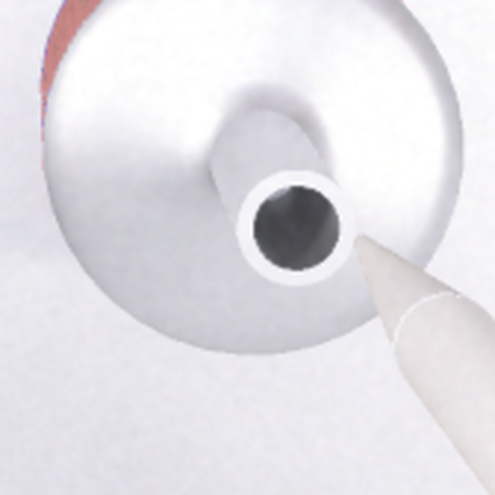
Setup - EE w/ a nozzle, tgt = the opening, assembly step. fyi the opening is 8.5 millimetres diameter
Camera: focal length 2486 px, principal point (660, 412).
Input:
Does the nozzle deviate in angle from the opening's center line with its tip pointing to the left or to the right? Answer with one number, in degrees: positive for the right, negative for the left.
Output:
-3

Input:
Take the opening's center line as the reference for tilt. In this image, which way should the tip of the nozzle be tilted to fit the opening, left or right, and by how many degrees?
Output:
Right, 3 degrees

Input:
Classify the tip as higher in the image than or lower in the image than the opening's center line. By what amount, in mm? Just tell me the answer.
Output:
higher, 2.0 mm

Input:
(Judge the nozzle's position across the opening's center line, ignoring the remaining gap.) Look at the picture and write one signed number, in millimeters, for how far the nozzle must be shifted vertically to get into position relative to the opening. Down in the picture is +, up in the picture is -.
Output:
+2.0 mm
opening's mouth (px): (296, 228)
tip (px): (361, 242)
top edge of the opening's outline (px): (295, 185)
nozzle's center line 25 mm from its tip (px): (413, 305)
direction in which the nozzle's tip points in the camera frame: [-0.28, -0.27, 0.92]
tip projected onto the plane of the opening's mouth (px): (339, 206)
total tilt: 3 deg
